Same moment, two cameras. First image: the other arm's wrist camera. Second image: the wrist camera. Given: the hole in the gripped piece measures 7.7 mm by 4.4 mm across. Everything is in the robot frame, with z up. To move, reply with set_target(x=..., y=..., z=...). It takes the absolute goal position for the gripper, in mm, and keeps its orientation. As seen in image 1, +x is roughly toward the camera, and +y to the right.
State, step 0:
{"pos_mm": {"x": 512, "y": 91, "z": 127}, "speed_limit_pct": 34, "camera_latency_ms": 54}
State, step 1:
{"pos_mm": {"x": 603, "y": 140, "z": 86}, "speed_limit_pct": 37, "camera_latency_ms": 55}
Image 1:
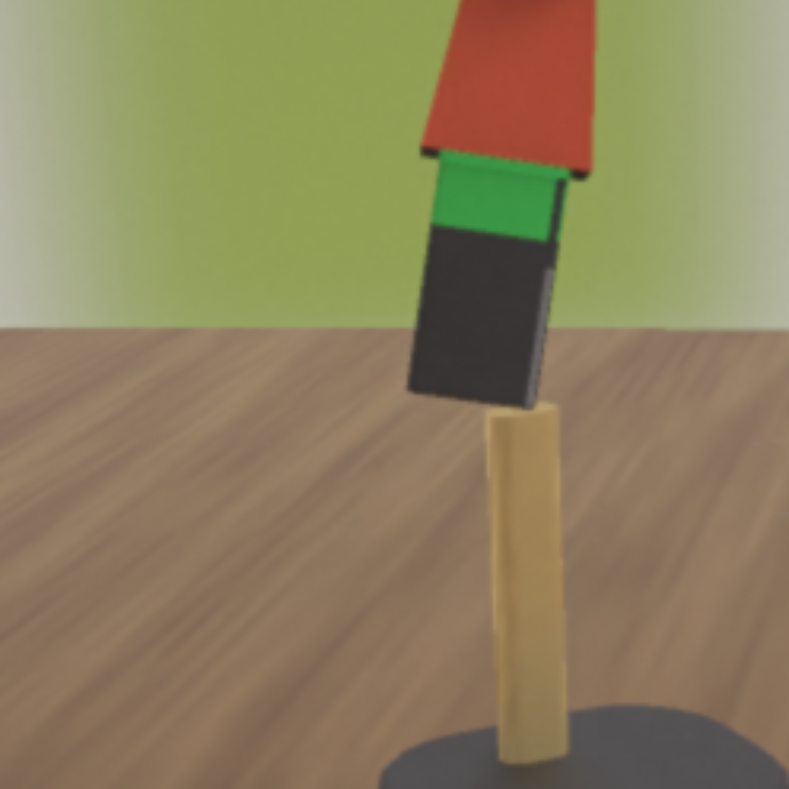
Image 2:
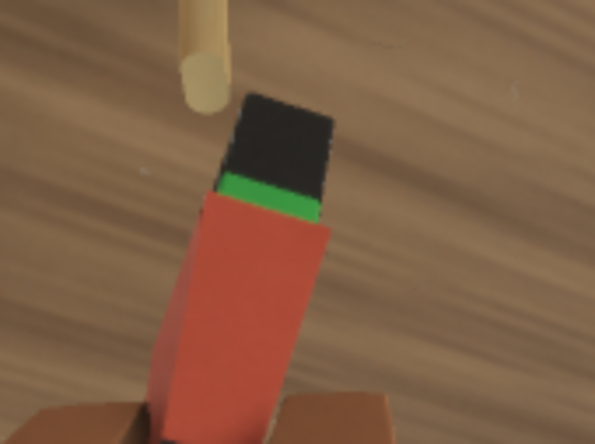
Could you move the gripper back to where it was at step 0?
set_target(x=512, y=91, z=127)
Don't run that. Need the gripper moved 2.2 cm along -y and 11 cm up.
set_target(x=603, y=118, z=196)
